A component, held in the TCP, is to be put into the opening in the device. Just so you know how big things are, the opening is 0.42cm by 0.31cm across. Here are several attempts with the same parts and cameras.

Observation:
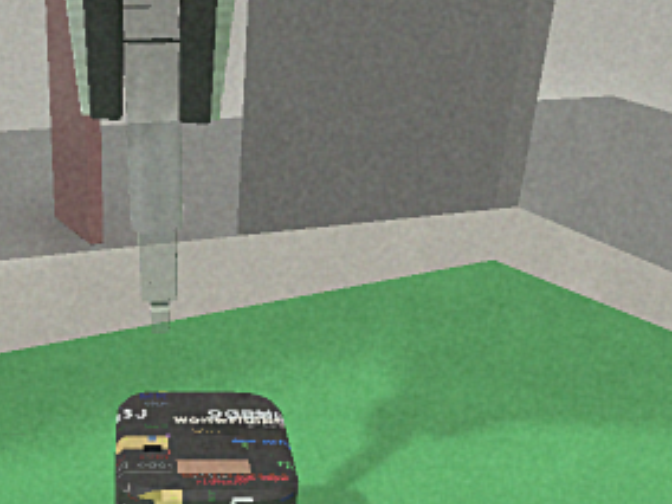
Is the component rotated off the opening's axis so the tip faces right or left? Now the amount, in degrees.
right, 2°
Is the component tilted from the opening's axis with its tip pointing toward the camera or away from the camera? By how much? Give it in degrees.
away, 3°
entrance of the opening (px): (152, 448)

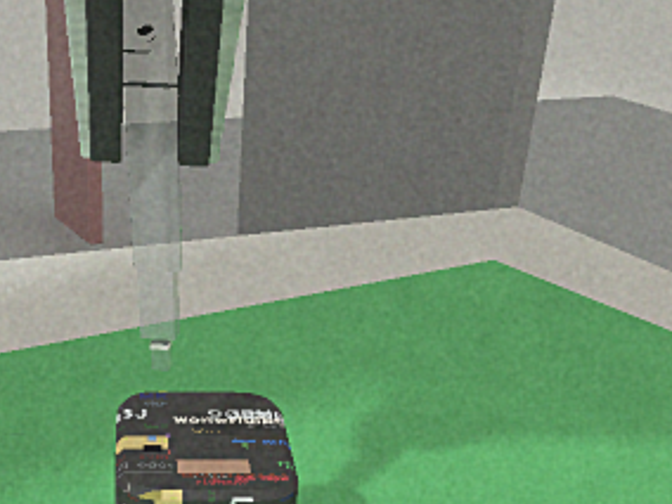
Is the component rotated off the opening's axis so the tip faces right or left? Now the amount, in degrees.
right, 3°
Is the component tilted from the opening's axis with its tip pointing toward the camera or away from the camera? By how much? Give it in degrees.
away, 1°
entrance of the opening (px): (152, 448)

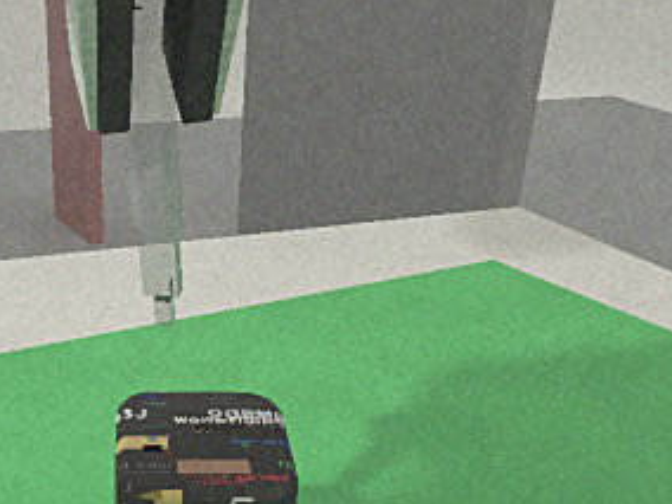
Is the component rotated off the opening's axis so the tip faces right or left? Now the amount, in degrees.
right, 5°
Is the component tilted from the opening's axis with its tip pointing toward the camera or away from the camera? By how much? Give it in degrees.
away, 10°
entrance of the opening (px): (152, 448)
